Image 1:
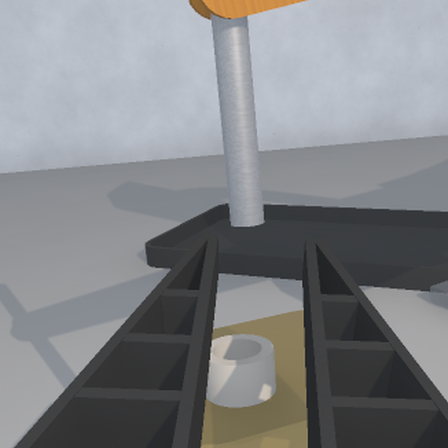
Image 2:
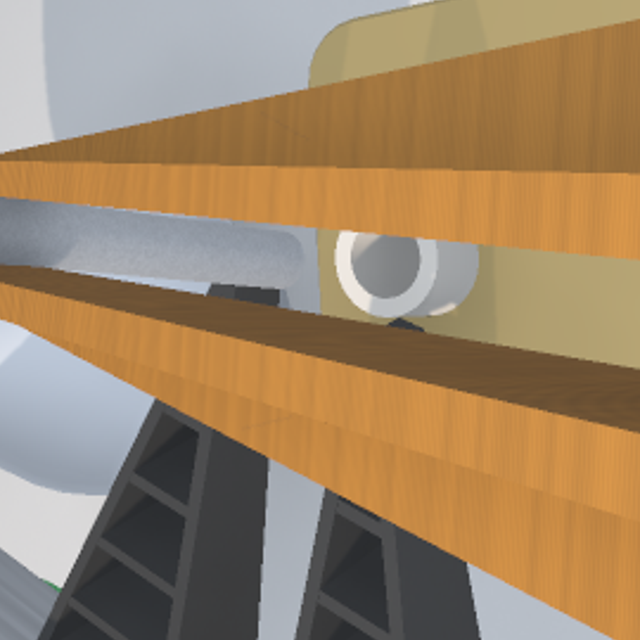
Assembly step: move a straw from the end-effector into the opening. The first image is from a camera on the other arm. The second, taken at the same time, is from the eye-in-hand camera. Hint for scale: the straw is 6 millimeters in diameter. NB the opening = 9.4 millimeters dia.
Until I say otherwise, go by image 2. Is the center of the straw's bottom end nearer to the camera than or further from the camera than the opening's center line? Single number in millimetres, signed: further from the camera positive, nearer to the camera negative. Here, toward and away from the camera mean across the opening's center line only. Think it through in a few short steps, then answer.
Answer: Image 2: leading end at (280, 260), opening at (384, 258)
Image 1: leading end at (247, 223), opening at (237, 349)
Let g be the gap along the axis, d the offset away from image 2's camera, and s the offset downward in image 2
s ≈ 0.2 mm
In image 2 it looks 10.3 mm out along the axis: 0.56 g + 0.83 d = 10.3
In image 1 it looks 22.2 mm out along the axis: 0.91 g - 0.12 d - 0.4 s = 22.2
Solving: g = 24.0 mm, d = -3.8 mm
So: -3.8
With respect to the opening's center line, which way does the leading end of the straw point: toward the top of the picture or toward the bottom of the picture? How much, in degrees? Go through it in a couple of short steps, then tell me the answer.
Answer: Leading end at (280, 260)
30 mm back along its center line: (71, 237)
If it were straight, that would be at (70, 259)
The difference has a component of 22.5 px toward the top of the picture
At about 11.1 px/mm, that's 22.5 / 11.1 = 2.0 mm
Its back end leans asin(2.0 / 30) = 4° that way, so its leading end points toward the bottom of the picture
So: 4° down
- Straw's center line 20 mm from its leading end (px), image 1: (237, 108)
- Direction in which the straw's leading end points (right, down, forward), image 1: [0.09, 0.96, 0.27]
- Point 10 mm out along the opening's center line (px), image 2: (332, 258)
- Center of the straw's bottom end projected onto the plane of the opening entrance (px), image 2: (412, 260)
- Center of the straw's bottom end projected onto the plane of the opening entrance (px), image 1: (256, 345)
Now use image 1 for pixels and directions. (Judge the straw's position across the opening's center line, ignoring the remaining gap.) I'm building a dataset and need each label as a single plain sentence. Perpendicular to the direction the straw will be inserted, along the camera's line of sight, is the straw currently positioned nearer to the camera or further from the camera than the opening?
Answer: It is positioned further from the camera.
